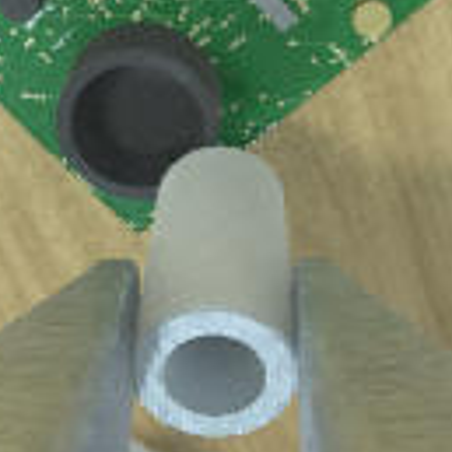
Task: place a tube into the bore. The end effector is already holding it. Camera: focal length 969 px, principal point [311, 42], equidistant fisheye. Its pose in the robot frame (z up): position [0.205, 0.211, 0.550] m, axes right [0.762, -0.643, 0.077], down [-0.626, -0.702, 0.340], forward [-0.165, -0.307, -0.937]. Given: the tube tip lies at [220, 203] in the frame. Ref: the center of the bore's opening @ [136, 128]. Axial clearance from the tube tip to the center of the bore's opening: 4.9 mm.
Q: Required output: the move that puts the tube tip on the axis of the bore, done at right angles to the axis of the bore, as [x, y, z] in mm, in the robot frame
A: [-2.7, 18.9, 0.0]
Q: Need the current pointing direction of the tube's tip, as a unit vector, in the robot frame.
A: [-0.01, -0.03, -1.00]
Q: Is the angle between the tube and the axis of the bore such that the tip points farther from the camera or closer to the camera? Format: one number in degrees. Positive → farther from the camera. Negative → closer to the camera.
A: 2
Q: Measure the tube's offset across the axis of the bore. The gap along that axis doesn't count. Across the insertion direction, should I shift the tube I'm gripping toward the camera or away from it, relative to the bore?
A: I should shift it toward the camera.
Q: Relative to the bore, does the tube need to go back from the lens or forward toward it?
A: Forward toward the lens, 10.5 mm.
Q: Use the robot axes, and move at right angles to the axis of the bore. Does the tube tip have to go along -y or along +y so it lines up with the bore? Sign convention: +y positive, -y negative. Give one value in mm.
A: 18.9
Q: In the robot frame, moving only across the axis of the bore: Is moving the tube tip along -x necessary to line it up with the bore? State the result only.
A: Yes
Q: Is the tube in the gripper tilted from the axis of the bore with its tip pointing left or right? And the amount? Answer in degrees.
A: 1° right
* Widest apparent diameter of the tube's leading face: 126 px
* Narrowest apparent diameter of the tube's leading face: 111 px
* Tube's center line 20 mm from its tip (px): [218, 262]
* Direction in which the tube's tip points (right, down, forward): [-0.06, -0.31, 0.95]
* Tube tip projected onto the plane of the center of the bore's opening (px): [221, 190]
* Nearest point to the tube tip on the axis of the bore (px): [134, 140]
